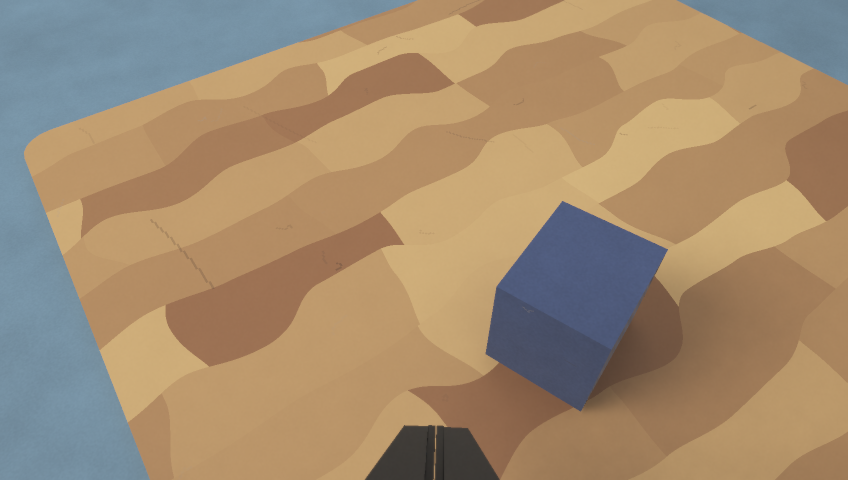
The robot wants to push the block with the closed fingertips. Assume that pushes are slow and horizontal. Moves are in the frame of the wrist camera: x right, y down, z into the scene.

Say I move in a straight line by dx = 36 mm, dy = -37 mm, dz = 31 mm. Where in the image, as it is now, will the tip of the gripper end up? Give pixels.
(560, 265)

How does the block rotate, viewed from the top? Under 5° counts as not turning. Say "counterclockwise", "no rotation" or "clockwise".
clockwise
